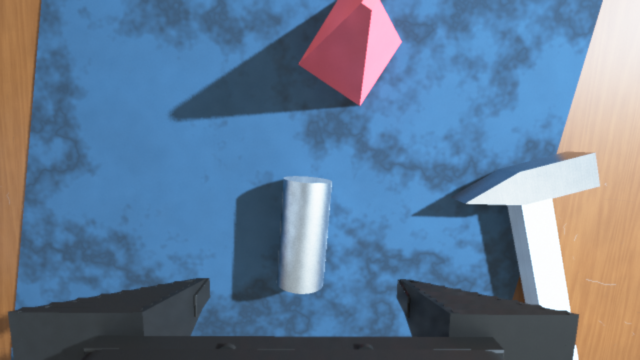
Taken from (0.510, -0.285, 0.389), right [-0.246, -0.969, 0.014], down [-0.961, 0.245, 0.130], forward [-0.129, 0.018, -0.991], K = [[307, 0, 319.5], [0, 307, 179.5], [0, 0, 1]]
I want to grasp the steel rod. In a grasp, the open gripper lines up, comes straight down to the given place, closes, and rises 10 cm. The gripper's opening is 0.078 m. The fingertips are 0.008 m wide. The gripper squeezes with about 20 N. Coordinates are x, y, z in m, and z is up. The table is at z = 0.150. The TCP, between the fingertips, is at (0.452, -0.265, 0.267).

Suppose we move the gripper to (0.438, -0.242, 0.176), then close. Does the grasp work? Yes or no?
No

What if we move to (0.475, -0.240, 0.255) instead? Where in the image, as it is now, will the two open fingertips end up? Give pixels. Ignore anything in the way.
(150, 241) and (324, 242)

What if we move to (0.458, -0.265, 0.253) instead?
(216, 260) and (385, 261)

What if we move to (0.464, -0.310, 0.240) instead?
(309, 218) and (465, 219)

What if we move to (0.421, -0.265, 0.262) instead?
(234, 344) and (408, 345)

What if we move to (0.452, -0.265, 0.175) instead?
(254, 226) and (363, 227)

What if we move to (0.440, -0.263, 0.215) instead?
(242, 264) and (374, 265)

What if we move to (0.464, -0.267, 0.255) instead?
(214, 249) and (387, 250)

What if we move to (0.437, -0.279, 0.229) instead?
(266, 273) and (408, 274)
